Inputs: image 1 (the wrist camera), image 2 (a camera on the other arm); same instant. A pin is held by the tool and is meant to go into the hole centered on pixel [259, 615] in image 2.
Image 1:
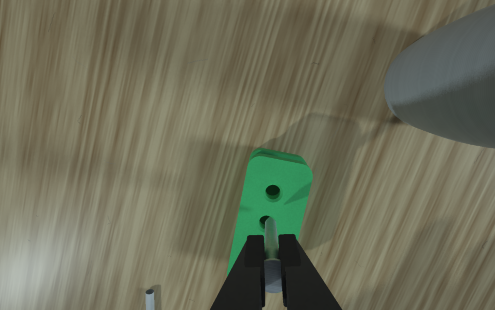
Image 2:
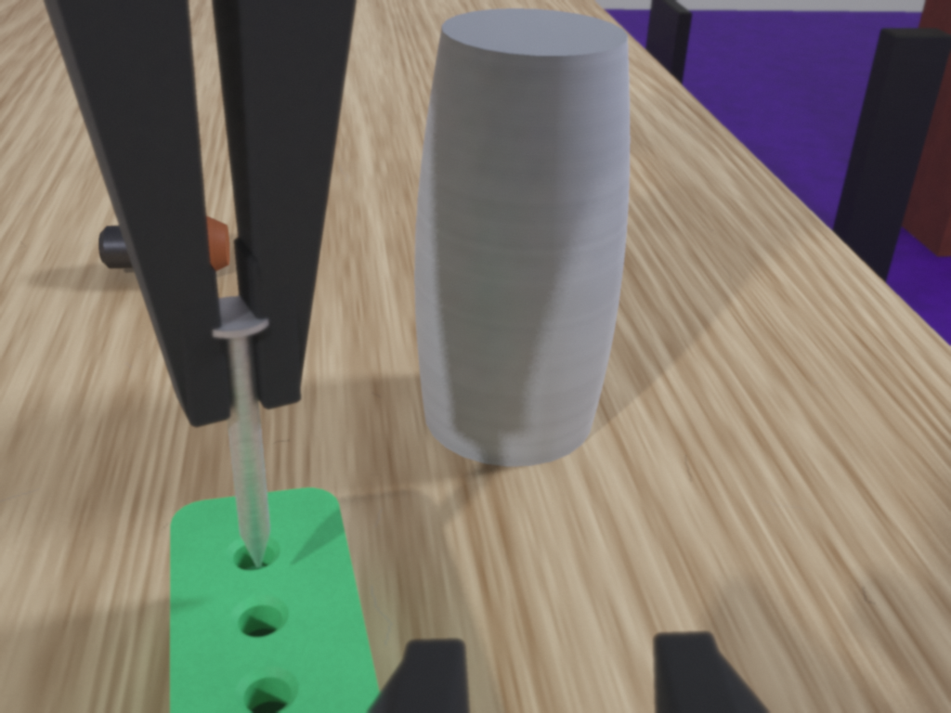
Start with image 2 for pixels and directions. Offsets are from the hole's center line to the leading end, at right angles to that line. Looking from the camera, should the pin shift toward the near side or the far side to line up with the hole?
Near side
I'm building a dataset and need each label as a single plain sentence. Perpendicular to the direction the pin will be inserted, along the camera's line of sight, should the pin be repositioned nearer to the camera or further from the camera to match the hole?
It should be repositioned nearer to the camera.
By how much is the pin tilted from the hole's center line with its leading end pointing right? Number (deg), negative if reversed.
0
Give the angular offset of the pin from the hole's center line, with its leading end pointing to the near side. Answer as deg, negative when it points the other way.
1
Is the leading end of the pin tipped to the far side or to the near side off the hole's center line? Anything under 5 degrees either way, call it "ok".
ok
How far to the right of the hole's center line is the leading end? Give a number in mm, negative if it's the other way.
0.6
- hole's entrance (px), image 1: (266, 223)
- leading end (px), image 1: (270, 217)
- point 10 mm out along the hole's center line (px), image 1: (266, 232)
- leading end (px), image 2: (258, 565)
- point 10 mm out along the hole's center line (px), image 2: (255, 570)
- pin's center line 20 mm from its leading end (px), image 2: (248, 467)
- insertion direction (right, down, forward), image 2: [-0.04, 0.85, 0.52]
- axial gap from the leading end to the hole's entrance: 5.5 mm
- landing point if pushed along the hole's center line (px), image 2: (260, 590)
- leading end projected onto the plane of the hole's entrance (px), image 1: (270, 212)
